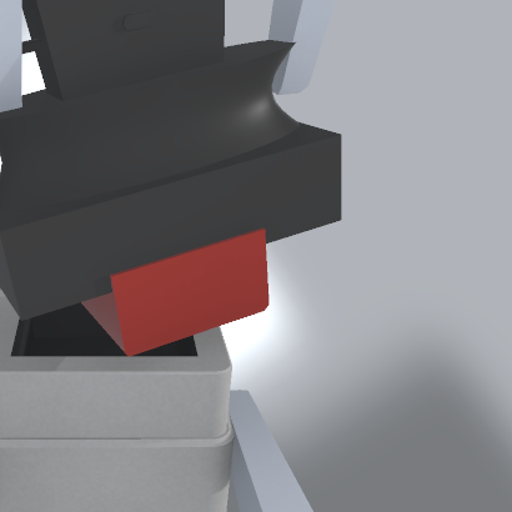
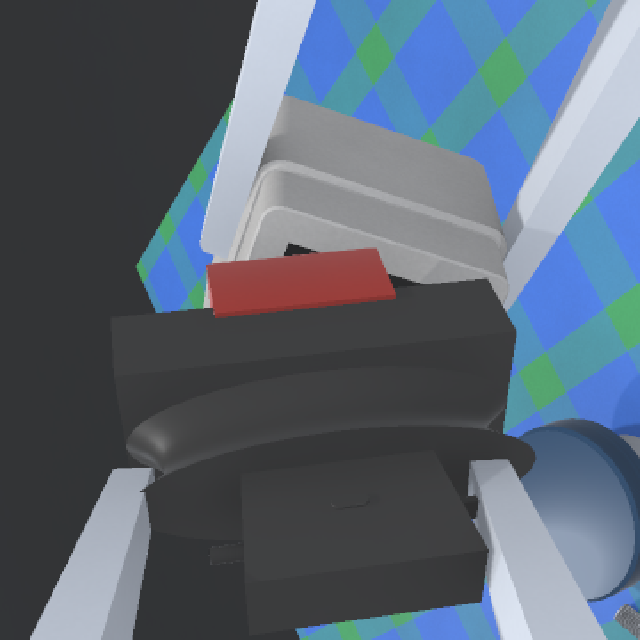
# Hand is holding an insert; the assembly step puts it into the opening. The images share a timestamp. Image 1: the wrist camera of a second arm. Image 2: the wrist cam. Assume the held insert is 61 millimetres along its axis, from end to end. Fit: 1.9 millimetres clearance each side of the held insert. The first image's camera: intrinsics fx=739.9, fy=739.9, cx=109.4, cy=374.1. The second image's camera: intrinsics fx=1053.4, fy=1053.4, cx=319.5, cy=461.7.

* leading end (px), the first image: (166, 305)
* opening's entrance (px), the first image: (104, 316)
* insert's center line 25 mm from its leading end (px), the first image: (148, 174)
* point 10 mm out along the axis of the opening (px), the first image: (104, 268)
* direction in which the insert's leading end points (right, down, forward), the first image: [0.16, 0.84, 0.52]
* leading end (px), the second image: (293, 323)
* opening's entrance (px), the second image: (347, 348)
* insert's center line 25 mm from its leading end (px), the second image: (318, 415)
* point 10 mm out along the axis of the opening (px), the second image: (349, 382)
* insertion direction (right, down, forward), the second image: [-0.01, -0.65, 0.76]
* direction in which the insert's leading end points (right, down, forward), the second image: [-0.17, -0.65, 0.74]
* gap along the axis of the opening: 4.4 mm
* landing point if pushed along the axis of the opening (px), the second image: (293, 309)
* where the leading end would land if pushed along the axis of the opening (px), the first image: (165, 326)
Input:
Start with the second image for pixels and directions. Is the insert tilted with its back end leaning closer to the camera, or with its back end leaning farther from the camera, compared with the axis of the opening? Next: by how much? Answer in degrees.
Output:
1 degree farther
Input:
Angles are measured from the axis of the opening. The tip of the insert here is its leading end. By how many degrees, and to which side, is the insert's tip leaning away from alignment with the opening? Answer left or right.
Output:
10 degrees, left
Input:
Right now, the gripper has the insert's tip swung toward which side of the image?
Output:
Left
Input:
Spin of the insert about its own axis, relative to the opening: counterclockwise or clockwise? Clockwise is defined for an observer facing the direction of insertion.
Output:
counterclockwise
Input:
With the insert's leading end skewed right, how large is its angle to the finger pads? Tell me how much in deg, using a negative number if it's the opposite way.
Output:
-9
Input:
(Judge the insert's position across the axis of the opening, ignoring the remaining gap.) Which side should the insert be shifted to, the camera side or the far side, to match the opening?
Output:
The far side, 8.3 mm.
